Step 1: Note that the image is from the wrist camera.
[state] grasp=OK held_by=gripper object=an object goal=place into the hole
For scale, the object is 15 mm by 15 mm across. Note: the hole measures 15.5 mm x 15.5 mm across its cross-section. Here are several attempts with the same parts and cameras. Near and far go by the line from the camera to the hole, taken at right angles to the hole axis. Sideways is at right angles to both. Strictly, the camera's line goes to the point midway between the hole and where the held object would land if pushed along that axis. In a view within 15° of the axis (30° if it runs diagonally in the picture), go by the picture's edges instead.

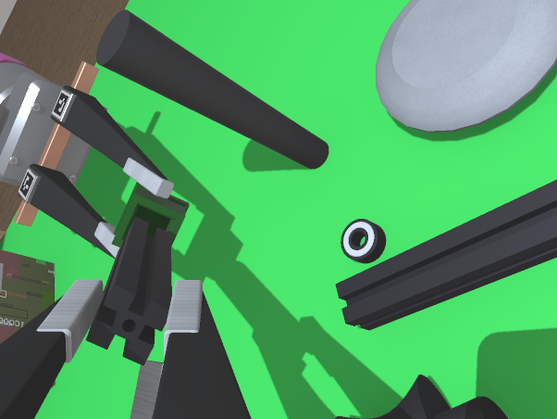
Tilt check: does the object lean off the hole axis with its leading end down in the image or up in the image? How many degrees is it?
Up, 0.5 deg

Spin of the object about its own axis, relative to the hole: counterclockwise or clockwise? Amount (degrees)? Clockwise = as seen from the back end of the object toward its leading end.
Clockwise, 2.6 deg

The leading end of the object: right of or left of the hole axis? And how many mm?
Left, 0.7 mm

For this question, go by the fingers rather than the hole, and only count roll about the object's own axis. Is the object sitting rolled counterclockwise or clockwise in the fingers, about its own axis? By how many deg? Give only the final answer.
Clockwise, 27.1 deg

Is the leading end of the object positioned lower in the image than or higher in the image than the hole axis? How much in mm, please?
Lower, 1.7 mm
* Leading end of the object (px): [144, 242]
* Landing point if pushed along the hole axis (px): [146, 234]

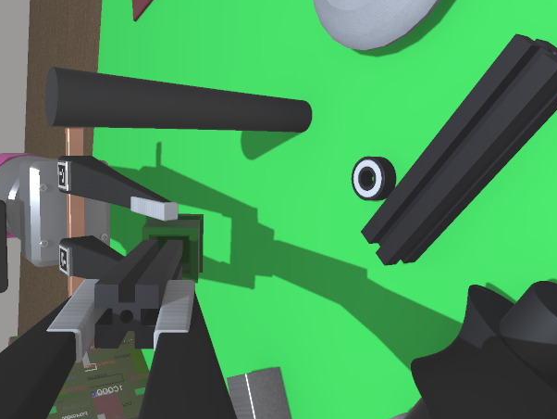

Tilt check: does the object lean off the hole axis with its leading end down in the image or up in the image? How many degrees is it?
Down, 3.9 deg

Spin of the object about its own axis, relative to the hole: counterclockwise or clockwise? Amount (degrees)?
0.0 deg

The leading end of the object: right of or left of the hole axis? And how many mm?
Left, 1.6 mm

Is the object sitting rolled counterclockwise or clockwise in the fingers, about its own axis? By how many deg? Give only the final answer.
0.0 deg

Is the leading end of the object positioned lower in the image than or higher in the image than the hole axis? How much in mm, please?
Higher, 1.5 mm
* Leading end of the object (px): [163, 259]
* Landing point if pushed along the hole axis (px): [166, 251]

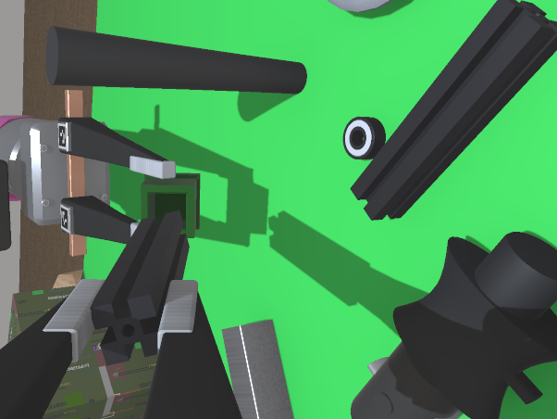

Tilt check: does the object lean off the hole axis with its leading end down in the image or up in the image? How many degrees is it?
Up, 2.5 deg

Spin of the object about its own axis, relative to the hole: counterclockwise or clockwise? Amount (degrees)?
Counterclockwise, 15.1 deg

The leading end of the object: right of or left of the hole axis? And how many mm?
Right, 1.2 mm

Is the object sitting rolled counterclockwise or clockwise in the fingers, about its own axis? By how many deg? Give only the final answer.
Counterclockwise, 14.8 deg

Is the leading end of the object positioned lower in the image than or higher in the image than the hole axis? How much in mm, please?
Lower, 3.3 mm
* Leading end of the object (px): [165, 233]
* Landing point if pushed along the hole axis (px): [170, 219]

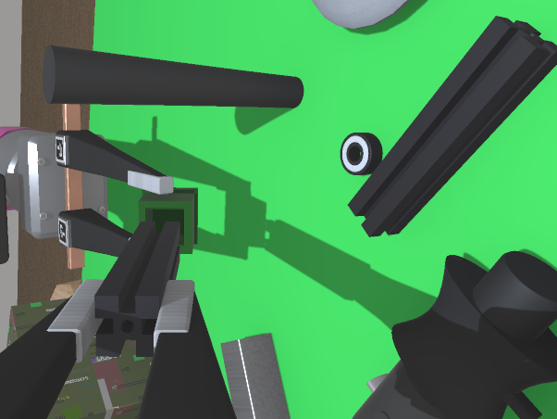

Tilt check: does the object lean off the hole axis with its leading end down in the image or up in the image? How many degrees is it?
0.0 deg

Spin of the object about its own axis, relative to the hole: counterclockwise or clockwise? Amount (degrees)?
0.0 deg

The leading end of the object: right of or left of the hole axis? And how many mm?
0.0 mm

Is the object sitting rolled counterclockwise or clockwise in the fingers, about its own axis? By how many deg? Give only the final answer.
0.0 deg

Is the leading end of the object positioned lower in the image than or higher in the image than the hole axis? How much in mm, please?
0.0 mm
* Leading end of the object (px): [160, 240]
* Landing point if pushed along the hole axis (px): [165, 227]

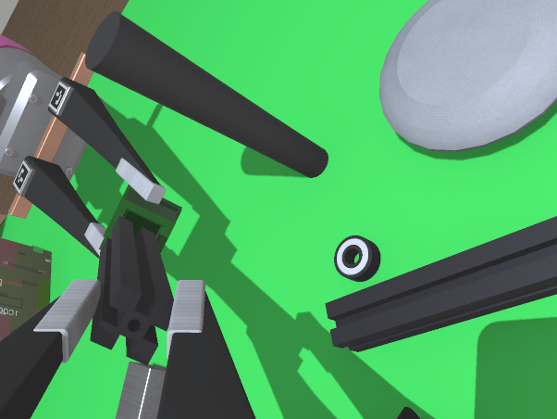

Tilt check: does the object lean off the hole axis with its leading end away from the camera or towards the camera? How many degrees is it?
Away, 4.5 deg

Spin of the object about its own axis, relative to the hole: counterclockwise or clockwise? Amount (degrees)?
Clockwise, 2.6 deg

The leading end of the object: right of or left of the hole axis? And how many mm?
Left, 2.7 mm

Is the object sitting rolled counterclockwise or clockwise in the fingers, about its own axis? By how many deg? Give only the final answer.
Clockwise, 29.0 deg
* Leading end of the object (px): [127, 241]
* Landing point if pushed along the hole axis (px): [130, 235]

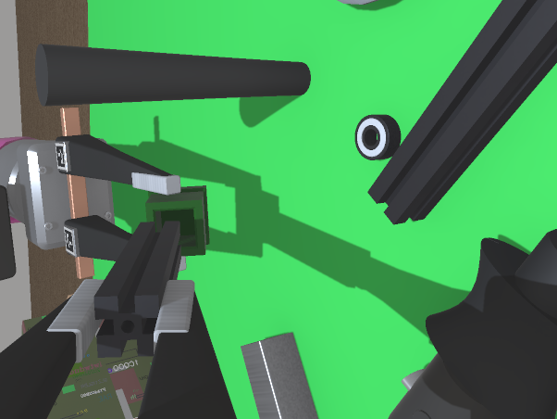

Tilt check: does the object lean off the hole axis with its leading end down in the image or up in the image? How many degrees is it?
0.0 deg

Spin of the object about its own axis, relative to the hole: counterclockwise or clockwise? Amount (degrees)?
Clockwise, 1.6 deg

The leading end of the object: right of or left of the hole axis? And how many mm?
Left, 4.9 mm

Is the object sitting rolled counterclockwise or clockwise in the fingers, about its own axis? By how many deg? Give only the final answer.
Counterclockwise, 2.3 deg

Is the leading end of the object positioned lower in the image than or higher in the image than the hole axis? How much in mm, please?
Lower, 1.8 mm
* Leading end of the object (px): [160, 240]
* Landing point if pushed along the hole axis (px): [163, 233]

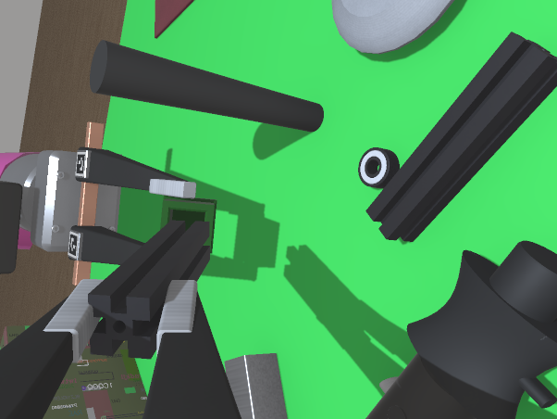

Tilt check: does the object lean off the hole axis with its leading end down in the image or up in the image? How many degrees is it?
Up, 8.6 deg

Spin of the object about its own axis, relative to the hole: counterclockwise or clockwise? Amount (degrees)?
Counterclockwise, 4.9 deg

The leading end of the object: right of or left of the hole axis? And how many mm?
Right, 2.7 mm

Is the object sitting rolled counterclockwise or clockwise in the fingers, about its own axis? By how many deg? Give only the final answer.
Counterclockwise, 0.8 deg

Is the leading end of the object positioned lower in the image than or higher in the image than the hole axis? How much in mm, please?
Lower, 1.7 mm
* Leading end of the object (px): [190, 240]
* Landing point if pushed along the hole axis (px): [192, 232]

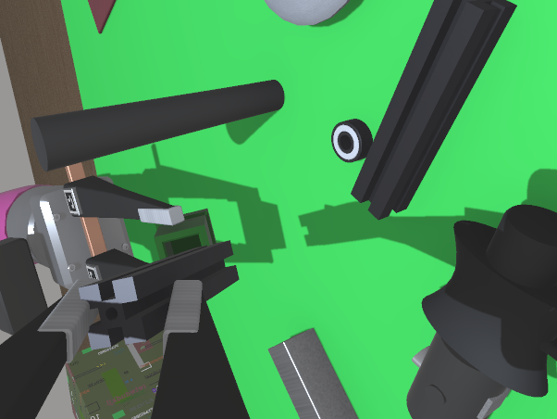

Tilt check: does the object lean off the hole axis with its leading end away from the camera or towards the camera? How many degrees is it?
Away, 6.6 deg

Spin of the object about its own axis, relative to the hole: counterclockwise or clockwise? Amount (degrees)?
Counterclockwise, 1.1 deg

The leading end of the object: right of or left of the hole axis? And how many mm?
Right, 12.7 mm

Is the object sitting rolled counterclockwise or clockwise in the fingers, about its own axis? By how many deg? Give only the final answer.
Counterclockwise, 14.3 deg

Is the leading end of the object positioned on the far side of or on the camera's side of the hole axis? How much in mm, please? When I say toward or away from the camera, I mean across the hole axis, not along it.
Camera's side, 6.9 mm
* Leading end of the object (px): [216, 263]
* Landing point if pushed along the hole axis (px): [215, 242]
